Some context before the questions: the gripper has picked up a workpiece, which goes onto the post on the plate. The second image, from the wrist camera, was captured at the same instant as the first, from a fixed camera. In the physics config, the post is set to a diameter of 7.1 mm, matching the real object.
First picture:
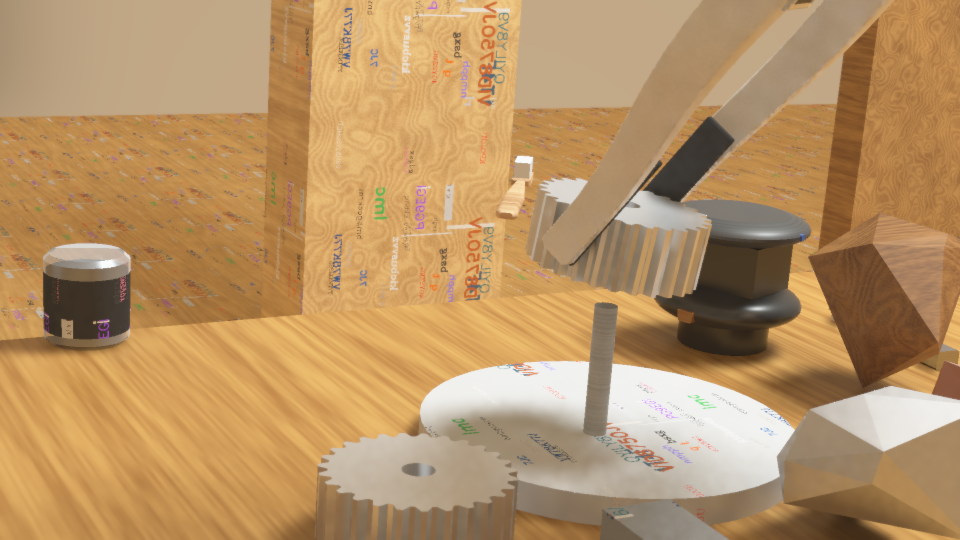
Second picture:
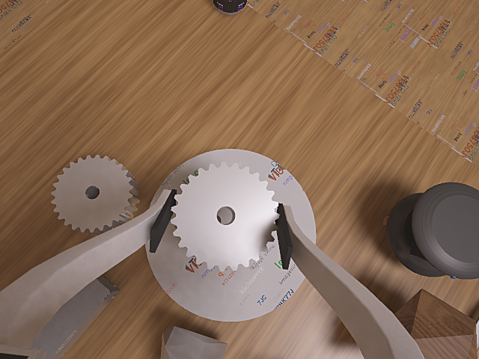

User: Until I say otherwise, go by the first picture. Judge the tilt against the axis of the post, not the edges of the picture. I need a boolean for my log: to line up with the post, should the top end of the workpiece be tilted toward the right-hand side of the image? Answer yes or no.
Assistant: no
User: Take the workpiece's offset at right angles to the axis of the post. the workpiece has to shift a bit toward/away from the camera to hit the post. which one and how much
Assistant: toward, 5 mm
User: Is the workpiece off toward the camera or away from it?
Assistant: away
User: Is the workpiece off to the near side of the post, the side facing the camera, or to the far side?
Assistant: far
